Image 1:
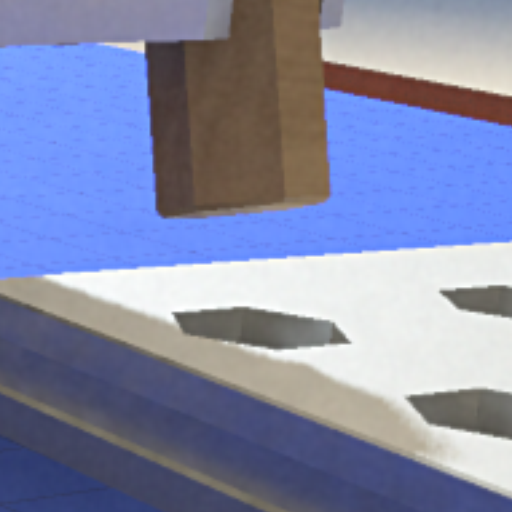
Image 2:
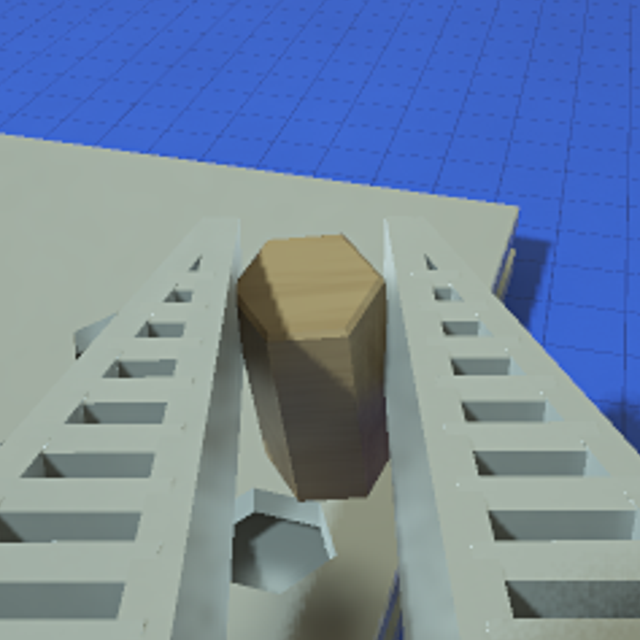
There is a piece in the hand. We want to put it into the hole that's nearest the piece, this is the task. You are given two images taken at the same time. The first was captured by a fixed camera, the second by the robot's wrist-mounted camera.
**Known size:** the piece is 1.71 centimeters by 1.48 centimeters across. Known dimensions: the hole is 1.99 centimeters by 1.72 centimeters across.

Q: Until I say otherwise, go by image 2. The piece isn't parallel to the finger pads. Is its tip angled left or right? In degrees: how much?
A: 5° right
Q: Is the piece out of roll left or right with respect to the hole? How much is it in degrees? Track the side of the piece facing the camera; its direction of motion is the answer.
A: 18° right
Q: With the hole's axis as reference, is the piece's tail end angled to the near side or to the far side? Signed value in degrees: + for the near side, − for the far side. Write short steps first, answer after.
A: If it were straight, the piece would be seen about 49° from end-on
It's seen about 33° from end-on
Its tail end leans 49 - 33 = 16° to the near side, so its tip points to the far side
So: 16
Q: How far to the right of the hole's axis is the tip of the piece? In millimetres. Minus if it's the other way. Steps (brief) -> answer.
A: Tip at x=331, y=451, hole at x=265, y=538
Gap along the axis ≈ 13.5 mm
Pushed straight in, it lands at x=331, y=528
Its miss has a component of 65.9 px right
Scale that way ≈ 7.39 px/mm
Offset = 65.9 / 7.39 = 8.9 mm
So: 8.9
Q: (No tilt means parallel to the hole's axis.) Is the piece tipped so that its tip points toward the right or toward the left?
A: Its tip points toward the right.
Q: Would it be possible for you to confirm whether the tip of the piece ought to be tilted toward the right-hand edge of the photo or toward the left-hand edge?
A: It ought to be tilted toward the left-hand edge.
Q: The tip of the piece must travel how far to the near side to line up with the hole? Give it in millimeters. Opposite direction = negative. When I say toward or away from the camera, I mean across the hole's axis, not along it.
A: 1.7
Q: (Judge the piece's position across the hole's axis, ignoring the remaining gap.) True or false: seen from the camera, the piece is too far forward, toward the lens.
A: False
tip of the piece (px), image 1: x=243, y=211
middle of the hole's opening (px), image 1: x=259, y=327
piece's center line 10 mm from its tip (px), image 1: x=236, y=110
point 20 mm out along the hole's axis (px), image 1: x=283, y=136
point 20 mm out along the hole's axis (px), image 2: x=261, y=422
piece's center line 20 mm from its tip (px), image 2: x=317, y=356
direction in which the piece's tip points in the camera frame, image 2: [0.11, 0.69, 0.72]
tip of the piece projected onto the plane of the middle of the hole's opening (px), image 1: x=228, y=343
